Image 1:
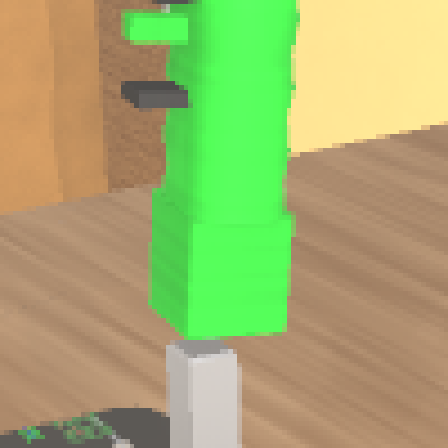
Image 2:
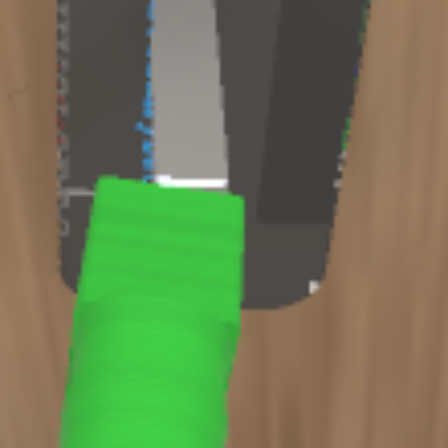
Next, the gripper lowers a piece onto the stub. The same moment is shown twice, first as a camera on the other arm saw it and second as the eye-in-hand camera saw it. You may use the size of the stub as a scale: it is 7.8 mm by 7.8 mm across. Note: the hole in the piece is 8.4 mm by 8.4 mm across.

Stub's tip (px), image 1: (201,346)
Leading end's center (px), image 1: (216,318)
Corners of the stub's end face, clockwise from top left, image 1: (171,342), (211,334), (232,349), (191,358)
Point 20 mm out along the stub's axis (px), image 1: (196,214)
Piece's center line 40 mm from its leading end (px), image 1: (232,38)
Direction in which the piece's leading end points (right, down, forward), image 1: [-0.11, 0.89, 0.45]
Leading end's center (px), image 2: (163,236)
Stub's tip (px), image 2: (190,208)
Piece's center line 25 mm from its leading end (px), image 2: (142,433)
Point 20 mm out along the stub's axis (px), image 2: (197,355)
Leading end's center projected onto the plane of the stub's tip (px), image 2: (163,213)
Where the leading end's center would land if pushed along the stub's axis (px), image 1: (217,340)
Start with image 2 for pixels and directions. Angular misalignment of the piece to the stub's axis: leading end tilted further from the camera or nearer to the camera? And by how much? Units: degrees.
Further, 0.3°
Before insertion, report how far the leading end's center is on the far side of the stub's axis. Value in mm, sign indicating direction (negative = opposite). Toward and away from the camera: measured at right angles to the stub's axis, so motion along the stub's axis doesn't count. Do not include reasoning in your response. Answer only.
0.6
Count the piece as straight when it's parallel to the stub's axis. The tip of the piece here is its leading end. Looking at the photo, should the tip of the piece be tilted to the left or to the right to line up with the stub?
To the left.
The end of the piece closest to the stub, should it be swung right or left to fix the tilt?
It should be swung left.
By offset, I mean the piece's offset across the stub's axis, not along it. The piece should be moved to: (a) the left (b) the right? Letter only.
b
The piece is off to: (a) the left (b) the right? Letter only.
a
